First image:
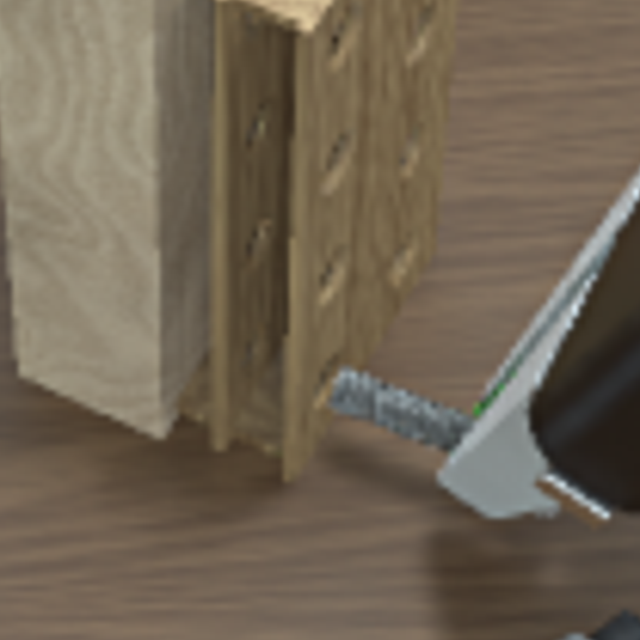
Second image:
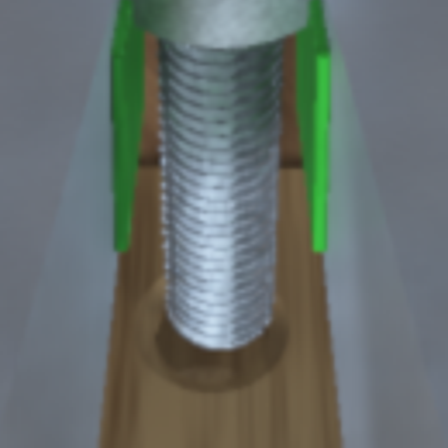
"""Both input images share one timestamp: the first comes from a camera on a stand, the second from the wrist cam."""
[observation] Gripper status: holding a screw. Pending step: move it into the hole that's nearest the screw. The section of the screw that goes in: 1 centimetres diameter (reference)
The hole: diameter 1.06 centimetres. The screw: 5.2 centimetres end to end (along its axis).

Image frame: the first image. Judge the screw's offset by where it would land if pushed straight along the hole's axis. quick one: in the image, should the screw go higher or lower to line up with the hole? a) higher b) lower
a

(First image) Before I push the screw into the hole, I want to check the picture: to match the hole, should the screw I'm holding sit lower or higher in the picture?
higher

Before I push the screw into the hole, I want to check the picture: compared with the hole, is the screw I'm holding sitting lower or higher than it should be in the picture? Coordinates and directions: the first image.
lower

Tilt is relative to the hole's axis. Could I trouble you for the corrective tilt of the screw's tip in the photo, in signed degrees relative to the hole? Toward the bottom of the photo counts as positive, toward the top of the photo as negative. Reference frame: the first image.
-2.3°

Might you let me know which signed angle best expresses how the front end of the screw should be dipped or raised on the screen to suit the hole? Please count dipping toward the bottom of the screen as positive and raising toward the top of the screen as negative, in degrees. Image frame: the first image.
-2.3°

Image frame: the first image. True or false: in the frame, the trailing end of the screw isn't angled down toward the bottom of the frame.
True
